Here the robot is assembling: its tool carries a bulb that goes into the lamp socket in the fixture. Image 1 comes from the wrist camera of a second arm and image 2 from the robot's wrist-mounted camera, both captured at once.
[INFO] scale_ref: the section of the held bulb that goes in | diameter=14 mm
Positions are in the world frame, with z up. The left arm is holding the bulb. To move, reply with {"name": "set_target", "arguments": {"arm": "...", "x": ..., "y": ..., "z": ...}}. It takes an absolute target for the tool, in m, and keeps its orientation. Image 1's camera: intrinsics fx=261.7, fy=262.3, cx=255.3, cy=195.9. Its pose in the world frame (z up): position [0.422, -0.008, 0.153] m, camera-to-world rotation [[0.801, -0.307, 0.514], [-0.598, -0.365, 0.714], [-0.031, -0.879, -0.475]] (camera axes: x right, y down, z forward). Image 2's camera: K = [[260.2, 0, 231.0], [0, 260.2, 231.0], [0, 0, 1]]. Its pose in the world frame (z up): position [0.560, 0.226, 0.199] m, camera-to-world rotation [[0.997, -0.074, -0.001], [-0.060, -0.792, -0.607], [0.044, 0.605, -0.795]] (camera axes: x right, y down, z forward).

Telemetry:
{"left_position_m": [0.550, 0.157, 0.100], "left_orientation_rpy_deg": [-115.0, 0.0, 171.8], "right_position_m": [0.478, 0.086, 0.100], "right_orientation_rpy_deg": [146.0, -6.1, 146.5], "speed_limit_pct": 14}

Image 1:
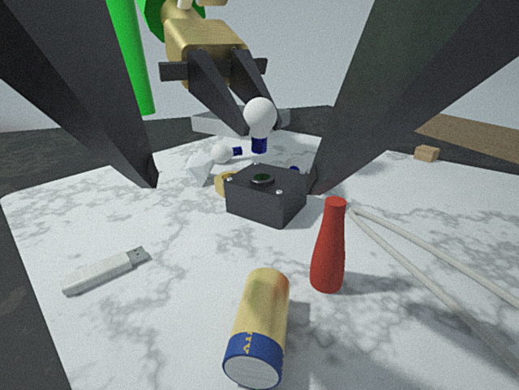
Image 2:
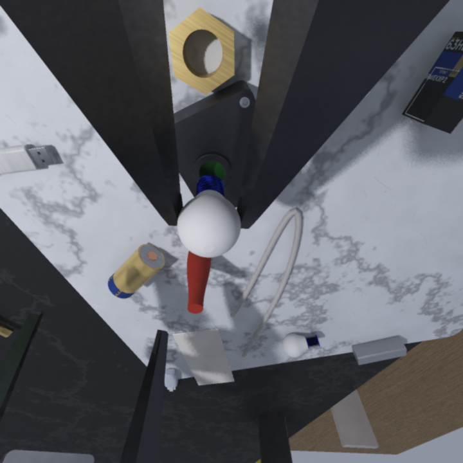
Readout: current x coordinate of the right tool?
0.478 m
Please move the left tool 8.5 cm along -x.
{"name": "set_target", "arguments": {"arm": "left", "x": 0.465, "y": 0.157, "z": 0.100}}
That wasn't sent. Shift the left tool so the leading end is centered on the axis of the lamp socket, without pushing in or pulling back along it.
{"name": "set_target", "arguments": {"arm": "left", "x": 0.550, "y": 0.153, "z": 0.100}}
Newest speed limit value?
14%
